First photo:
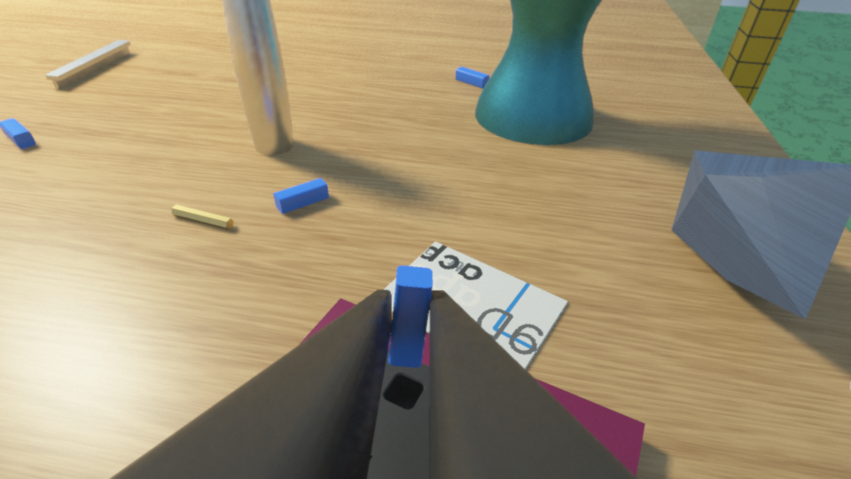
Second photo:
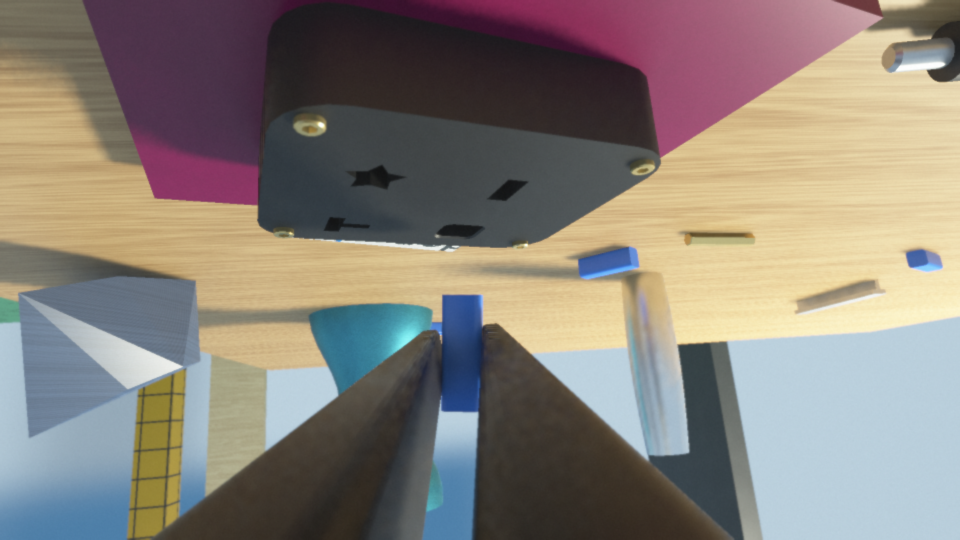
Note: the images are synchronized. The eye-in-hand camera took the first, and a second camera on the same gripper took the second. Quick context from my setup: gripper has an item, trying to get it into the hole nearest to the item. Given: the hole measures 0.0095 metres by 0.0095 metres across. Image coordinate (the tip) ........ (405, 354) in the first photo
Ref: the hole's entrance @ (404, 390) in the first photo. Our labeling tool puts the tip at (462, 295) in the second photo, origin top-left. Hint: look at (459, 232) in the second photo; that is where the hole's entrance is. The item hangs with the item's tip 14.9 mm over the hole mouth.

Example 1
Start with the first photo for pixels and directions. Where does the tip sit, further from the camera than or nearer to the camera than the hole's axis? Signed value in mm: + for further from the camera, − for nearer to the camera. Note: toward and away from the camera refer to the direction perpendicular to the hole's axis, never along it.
1
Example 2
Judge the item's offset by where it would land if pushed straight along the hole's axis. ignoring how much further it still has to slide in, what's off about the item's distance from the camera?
it's too far
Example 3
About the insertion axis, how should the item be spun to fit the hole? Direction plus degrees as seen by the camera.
CW 26.4°
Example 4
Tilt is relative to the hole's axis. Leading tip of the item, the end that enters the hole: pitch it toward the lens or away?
Away
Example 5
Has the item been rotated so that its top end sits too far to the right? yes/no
yes
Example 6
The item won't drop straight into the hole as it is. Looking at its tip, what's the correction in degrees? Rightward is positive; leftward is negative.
+5.4°
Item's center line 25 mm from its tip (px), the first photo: (414, 279)
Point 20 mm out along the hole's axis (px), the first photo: (403, 347)
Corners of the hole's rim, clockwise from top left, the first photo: (397, 372), (426, 384), (410, 410), (381, 396)
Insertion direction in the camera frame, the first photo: [-0.02, 0.77, 0.63]
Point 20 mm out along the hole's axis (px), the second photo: (465, 315)
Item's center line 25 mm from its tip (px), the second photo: (462, 404)
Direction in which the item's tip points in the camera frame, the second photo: [0.00, -1.00, 0.06]
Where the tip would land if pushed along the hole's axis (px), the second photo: (458, 233)
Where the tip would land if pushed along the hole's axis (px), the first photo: (405, 386)
